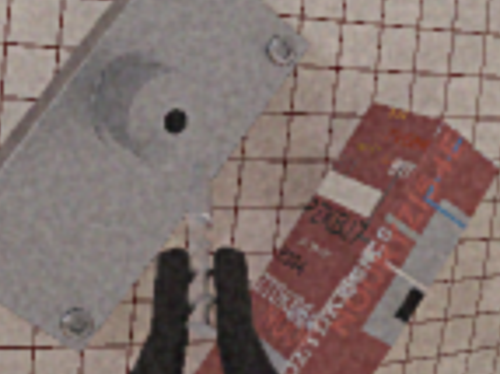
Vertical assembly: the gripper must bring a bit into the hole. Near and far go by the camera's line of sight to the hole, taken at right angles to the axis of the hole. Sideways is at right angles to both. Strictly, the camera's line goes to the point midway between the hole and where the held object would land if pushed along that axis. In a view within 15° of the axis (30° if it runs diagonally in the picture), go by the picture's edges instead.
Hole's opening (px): [175, 121]
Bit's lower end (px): [200, 170]
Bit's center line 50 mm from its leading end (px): [201, 288]
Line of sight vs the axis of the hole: 23°
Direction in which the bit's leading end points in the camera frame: [0.01, -0.06, 1.00]
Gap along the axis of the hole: 12.2 mm
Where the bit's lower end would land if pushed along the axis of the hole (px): [175, 155]
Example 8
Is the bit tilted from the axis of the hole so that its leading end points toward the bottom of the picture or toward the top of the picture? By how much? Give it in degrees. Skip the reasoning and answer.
Up, 13°
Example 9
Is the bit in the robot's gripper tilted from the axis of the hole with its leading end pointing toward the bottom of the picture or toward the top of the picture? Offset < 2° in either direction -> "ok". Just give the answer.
Up
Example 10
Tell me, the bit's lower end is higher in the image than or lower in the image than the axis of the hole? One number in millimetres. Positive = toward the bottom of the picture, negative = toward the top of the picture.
5.5
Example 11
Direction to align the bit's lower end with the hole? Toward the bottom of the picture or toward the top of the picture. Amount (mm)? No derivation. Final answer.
Up, 5.5 mm
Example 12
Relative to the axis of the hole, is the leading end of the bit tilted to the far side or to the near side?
Far side
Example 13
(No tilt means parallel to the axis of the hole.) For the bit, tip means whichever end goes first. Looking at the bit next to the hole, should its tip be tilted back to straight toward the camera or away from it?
Its tip should be tilted back toward the camera.
